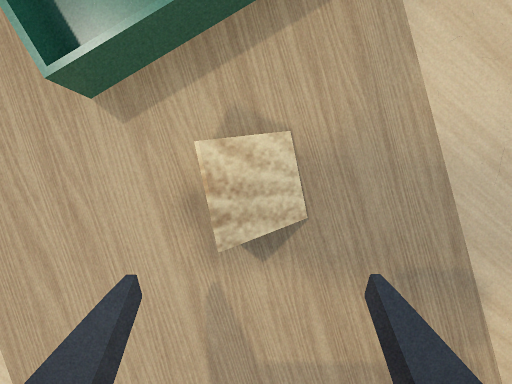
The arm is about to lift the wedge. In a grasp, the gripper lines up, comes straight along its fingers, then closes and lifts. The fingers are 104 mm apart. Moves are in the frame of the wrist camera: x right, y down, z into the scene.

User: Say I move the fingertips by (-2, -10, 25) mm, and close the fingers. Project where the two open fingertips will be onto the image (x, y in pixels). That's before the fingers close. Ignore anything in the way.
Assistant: (151, 253) and (346, 253)

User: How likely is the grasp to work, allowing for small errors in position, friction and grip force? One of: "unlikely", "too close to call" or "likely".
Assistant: unlikely
